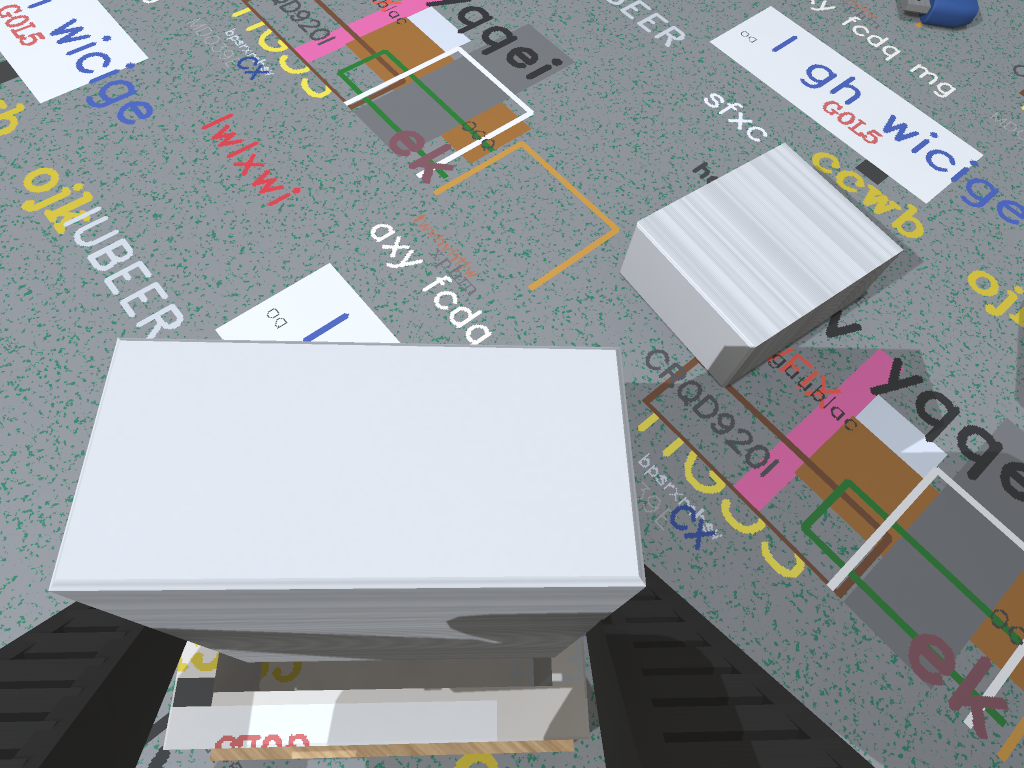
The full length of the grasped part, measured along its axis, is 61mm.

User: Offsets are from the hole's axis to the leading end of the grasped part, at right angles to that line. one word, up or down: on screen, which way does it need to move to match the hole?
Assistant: down
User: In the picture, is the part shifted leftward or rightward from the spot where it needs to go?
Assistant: It's shifted rightward.
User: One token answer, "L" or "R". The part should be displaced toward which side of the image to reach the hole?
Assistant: L
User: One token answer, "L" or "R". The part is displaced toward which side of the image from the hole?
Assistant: R
